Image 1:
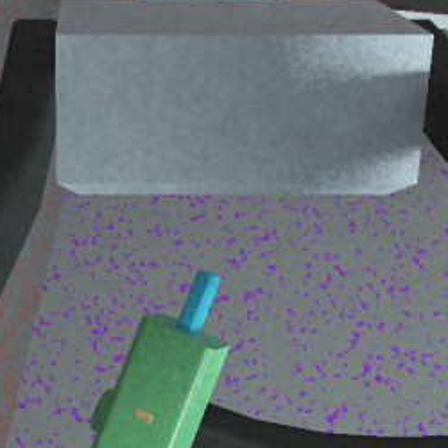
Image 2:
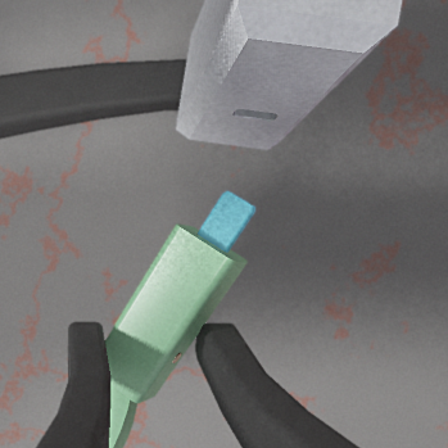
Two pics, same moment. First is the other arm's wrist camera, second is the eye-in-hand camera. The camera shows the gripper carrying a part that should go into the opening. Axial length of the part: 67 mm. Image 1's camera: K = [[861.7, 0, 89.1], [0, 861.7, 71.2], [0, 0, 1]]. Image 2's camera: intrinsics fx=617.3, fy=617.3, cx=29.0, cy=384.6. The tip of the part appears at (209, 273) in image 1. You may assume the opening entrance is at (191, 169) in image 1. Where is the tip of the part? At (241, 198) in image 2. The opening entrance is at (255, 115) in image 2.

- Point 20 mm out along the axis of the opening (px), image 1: (185, 329)
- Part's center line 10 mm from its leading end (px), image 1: (177, 357)
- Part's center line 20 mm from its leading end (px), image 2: (163, 319)
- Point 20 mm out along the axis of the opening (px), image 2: (231, 257)
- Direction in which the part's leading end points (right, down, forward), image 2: [0.44, -0.78, -0.44]
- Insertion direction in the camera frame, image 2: [0.15, -0.99, -0.05]
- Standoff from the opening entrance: 12 mm
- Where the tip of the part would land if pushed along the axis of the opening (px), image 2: (256, 107)
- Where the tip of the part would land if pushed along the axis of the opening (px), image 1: (214, 171)
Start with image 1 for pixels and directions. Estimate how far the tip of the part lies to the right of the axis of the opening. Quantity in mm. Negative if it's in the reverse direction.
+2
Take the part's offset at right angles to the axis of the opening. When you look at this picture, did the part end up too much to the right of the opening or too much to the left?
right
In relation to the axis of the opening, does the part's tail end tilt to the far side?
No
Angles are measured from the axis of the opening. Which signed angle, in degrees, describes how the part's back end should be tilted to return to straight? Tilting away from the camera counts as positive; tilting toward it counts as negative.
+24.2°
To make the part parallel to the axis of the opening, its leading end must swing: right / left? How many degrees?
19.3 degrees left
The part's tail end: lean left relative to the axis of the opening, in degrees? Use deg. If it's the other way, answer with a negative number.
+19.3
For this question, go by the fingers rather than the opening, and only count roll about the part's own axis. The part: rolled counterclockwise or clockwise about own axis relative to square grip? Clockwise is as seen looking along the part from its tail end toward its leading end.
Counterclockwise
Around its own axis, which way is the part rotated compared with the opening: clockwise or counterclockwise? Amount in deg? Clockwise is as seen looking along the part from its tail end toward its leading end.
26.2 degrees counterclockwise
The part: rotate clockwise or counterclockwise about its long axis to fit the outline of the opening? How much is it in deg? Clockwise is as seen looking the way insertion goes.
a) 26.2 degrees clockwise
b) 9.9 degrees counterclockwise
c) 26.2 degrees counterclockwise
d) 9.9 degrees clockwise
a
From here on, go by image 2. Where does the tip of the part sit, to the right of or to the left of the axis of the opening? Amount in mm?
0 mm
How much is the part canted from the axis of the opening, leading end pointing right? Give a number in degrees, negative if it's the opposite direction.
+24.6
